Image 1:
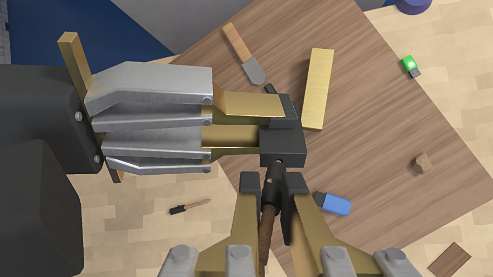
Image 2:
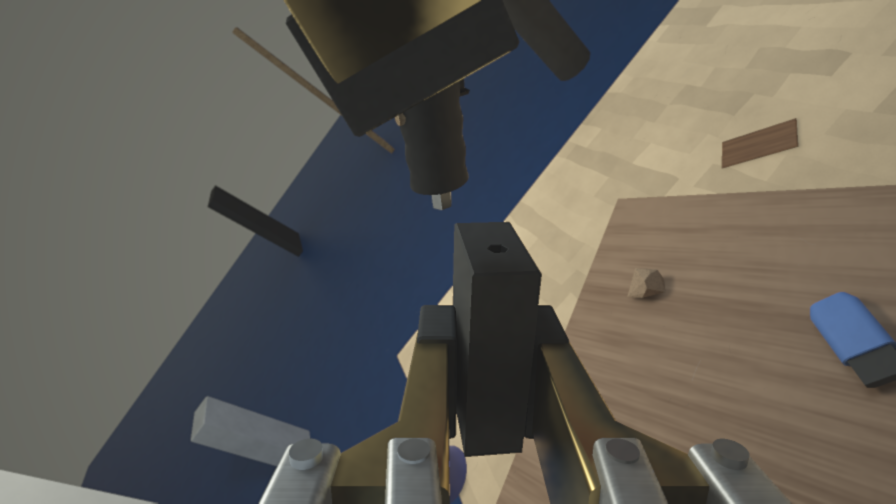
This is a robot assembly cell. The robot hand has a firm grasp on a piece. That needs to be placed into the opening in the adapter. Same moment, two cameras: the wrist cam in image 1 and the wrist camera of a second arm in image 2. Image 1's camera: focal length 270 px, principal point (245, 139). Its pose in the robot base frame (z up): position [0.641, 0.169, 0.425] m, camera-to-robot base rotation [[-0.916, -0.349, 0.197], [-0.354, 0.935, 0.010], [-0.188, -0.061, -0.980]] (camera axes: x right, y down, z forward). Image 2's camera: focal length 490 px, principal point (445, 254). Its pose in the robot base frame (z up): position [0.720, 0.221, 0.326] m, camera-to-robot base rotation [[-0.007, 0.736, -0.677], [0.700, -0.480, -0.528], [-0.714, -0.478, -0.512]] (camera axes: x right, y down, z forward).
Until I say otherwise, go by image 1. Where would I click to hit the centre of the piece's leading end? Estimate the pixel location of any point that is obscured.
(277, 162)
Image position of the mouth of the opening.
(279, 161)
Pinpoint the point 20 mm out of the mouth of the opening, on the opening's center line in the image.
(281, 190)
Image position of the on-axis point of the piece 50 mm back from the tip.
(262, 249)
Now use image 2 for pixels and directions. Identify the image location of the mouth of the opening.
(498, 248)
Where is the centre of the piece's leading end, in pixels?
(442, 204)
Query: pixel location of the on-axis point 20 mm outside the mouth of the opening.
(504, 153)
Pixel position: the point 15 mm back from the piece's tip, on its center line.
(432, 131)
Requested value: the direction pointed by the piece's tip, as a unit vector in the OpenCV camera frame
[0.11, 0.78, 0.61]
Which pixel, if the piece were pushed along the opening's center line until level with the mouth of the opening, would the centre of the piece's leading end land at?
(442, 255)
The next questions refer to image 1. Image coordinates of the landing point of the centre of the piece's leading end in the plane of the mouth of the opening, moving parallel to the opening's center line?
(276, 147)
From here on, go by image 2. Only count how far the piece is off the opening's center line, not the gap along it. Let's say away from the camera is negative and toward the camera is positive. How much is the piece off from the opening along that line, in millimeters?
+5 mm
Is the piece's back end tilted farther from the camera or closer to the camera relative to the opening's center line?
Closer
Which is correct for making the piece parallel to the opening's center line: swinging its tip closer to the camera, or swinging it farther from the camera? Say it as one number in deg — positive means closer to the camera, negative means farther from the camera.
13
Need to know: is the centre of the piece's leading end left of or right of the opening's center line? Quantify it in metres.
Left, 0.011 m
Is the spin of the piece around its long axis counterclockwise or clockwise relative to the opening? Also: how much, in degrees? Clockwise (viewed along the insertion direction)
Counterclockwise, 21 degrees
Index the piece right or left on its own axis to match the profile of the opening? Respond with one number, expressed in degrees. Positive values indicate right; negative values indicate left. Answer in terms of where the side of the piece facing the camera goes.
-21
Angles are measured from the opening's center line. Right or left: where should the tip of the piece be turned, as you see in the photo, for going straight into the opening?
left
